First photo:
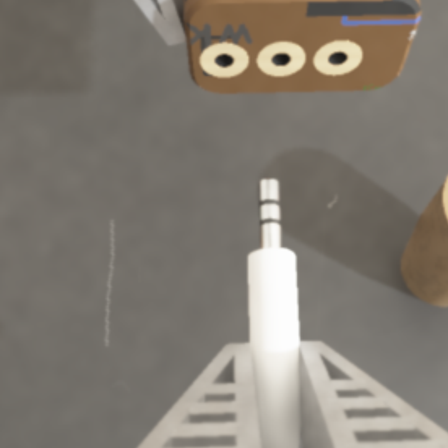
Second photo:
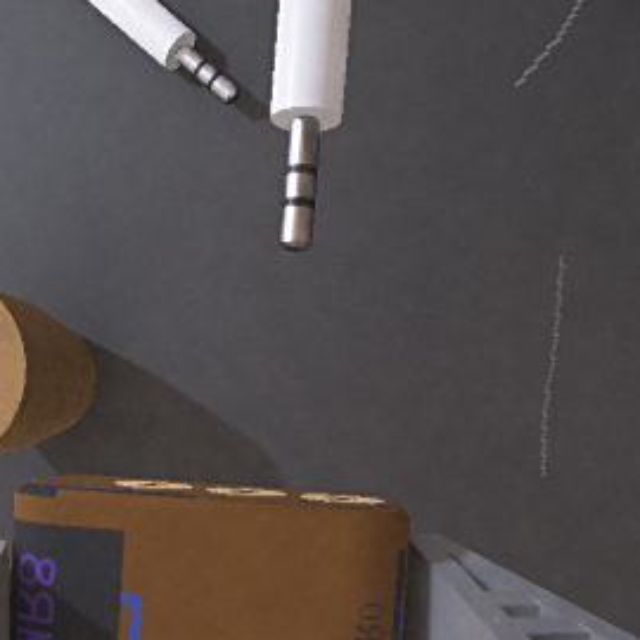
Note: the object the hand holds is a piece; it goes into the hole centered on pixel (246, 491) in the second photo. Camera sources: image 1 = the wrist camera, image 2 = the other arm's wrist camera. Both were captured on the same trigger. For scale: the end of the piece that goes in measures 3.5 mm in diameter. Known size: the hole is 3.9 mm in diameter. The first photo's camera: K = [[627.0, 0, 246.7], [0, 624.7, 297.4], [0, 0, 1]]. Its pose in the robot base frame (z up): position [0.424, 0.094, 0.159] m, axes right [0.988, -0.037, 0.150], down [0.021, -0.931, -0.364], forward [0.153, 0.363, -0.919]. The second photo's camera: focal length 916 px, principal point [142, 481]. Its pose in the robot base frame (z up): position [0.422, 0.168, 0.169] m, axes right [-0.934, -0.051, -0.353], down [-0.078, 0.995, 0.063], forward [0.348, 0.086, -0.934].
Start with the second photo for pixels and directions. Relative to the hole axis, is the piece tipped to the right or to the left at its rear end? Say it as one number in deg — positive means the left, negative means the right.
-1

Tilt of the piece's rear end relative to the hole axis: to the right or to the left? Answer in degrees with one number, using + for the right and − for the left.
1

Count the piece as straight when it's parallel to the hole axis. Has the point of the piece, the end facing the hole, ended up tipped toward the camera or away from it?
Toward the camera

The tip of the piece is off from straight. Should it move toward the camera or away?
away
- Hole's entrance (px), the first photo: [281, 59]
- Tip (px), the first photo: [268, 181]
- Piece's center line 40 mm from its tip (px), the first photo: [277, 416]
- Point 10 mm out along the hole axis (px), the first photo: [284, 103]
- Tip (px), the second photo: [295, 249]
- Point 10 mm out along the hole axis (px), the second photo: [251, 403]
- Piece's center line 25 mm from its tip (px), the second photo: [314, 17]
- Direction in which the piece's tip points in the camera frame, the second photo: [-0.08, 1.00, 0.03]
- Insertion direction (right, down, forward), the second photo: [-0.06, 1.00, 0.07]
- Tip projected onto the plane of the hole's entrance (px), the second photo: [278, 495]
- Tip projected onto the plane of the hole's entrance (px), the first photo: [261, 55]

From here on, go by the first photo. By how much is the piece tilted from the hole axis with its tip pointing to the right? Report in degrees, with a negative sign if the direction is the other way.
1

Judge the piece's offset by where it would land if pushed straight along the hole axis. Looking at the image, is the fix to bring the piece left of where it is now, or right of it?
The fix is to bring it right.

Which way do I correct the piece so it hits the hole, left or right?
right
